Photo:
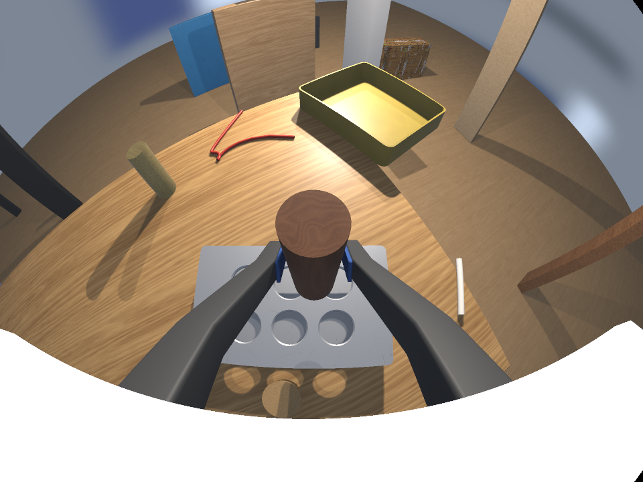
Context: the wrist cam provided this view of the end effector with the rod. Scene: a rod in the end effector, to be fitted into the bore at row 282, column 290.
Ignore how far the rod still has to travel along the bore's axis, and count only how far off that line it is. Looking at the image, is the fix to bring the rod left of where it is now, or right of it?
The fix is to bring it left.

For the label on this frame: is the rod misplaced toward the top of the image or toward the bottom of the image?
Bottom

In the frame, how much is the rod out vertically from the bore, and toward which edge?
9 mm, toward the bottom edge

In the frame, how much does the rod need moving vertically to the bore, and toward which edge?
9 mm, toward the top edge
